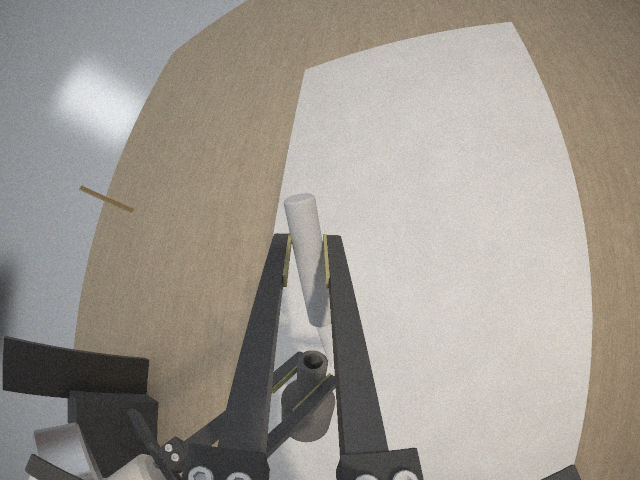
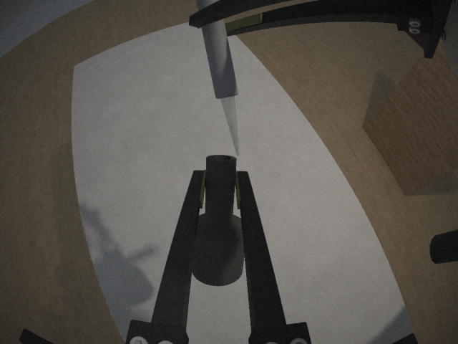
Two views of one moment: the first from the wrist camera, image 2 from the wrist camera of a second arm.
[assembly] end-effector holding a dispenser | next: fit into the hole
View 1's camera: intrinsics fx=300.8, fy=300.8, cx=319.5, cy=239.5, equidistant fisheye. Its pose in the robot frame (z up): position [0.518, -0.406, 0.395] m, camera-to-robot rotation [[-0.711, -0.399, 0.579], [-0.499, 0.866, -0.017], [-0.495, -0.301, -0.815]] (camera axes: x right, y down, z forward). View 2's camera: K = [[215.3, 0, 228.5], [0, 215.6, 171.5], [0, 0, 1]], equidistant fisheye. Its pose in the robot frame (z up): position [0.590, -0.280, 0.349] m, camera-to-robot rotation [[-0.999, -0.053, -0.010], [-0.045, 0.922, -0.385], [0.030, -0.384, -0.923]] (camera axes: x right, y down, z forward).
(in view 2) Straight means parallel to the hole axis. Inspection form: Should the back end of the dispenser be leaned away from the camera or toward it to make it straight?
The back end should be leaned 6° away from the camera.
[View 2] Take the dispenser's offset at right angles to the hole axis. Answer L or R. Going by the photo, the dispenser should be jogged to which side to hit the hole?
L
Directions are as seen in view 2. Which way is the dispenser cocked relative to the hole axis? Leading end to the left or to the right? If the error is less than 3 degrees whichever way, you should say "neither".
right
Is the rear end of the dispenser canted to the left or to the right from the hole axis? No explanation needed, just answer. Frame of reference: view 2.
left
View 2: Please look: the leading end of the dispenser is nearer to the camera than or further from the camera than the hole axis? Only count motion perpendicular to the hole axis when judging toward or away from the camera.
further
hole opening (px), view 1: (313, 361)
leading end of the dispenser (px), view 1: (331, 365)
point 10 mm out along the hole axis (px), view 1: (314, 351)
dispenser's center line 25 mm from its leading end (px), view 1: (325, 337)
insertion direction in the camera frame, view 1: [-0.09, 0.87, 0.49]
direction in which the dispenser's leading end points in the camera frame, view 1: [0.15, 0.90, 0.40]
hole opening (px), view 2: (221, 157)
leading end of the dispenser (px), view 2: (238, 155)
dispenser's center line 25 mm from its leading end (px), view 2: (231, 117)
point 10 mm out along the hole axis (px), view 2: (222, 141)
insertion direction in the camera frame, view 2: [-0.05, 0.96, 0.27]
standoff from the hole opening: 0.9 mm
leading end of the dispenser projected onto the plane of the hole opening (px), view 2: (238, 156)
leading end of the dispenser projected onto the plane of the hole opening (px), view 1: (331, 366)
